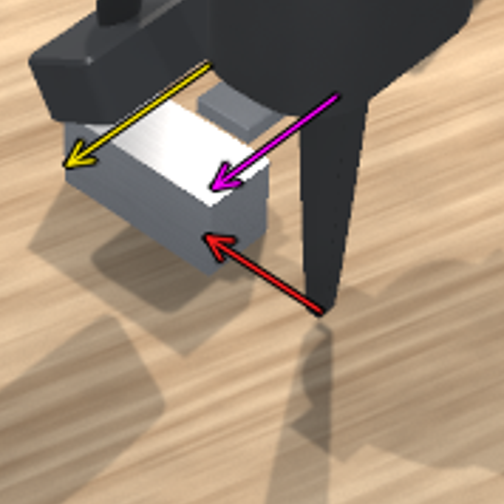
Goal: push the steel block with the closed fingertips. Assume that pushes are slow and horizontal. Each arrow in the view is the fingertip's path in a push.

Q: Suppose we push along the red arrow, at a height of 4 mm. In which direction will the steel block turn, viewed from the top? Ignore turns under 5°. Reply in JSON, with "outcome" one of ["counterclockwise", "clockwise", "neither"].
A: {"outcome": "neither"}
